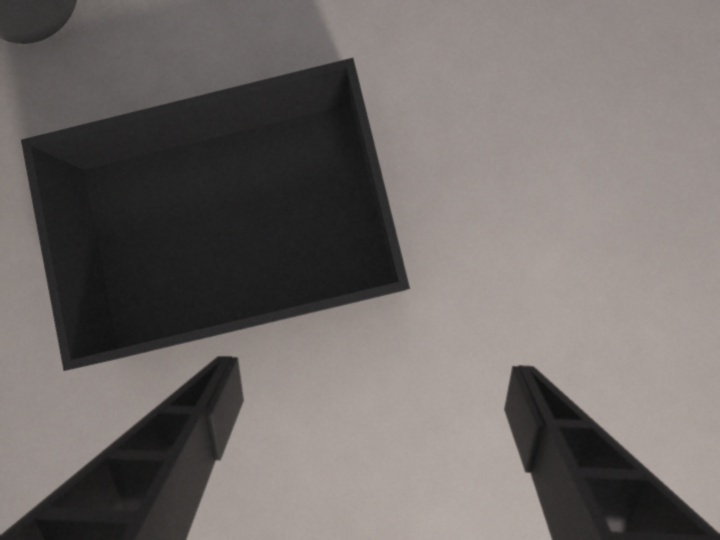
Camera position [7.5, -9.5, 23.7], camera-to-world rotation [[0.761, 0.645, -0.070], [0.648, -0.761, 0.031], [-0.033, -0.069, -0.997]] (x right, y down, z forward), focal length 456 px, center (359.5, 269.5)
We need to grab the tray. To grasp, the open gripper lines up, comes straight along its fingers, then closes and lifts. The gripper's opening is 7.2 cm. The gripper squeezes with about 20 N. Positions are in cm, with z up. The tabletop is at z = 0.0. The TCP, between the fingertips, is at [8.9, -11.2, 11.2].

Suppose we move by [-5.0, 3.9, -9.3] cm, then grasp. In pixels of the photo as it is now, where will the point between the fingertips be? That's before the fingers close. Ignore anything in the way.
[347, 217]

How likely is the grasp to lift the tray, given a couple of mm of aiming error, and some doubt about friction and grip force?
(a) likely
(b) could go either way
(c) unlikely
a

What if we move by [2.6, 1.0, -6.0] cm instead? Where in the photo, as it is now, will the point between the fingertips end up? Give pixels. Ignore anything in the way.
[440, 379]

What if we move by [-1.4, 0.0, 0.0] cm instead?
[333, 347]

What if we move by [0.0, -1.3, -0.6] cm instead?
[342, 415]

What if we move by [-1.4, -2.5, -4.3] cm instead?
[300, 389]

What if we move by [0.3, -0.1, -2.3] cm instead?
[379, 380]

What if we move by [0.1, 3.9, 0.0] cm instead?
[468, 277]

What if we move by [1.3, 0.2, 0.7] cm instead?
[419, 415]

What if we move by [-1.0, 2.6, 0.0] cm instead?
[407, 288]
